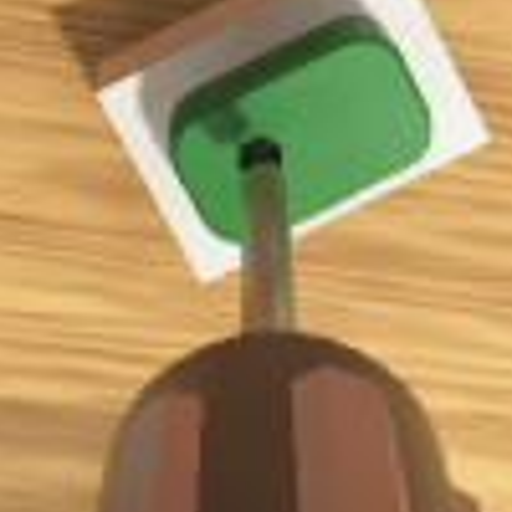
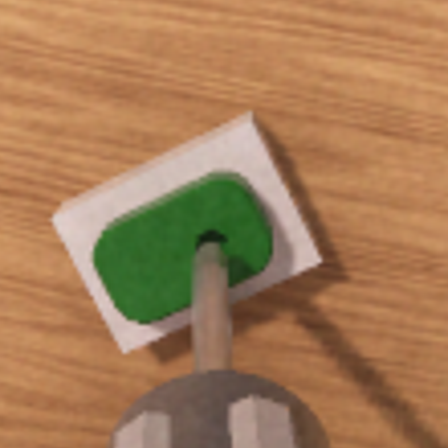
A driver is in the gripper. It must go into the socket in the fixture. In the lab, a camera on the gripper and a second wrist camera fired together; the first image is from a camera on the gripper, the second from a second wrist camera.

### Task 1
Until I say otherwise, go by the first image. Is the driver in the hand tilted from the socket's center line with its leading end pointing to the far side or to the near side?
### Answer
Far side
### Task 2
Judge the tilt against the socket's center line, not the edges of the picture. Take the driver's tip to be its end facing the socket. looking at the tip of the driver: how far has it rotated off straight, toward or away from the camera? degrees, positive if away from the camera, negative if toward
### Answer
+4°
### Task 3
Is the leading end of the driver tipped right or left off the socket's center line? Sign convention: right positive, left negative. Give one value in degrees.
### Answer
3
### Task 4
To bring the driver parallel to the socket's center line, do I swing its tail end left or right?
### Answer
Right
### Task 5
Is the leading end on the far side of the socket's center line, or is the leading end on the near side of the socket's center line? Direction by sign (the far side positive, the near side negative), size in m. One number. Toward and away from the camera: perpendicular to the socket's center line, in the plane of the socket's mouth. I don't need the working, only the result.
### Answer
0.0000
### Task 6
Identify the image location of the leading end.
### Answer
(263, 181)
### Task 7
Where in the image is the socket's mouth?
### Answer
(259, 158)
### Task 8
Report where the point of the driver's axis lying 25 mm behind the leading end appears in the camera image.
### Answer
(266, 272)
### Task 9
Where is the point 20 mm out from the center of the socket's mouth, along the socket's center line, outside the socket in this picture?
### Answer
(275, 236)
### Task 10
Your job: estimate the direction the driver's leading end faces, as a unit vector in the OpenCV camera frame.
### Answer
[-0.01, -0.15, 0.99]
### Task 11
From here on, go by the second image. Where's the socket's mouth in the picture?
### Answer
(211, 244)
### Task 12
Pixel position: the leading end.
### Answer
(210, 255)
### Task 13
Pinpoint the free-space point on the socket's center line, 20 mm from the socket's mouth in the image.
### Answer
(204, 283)
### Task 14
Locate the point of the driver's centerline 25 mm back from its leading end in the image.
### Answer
(212, 321)
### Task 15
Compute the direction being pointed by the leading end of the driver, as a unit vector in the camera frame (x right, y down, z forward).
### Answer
[-0.01, -0.15, 0.99]
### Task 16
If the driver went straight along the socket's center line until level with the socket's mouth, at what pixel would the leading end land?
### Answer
(212, 244)
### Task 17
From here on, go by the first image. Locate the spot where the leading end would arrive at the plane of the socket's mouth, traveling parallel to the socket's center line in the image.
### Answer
(259, 158)
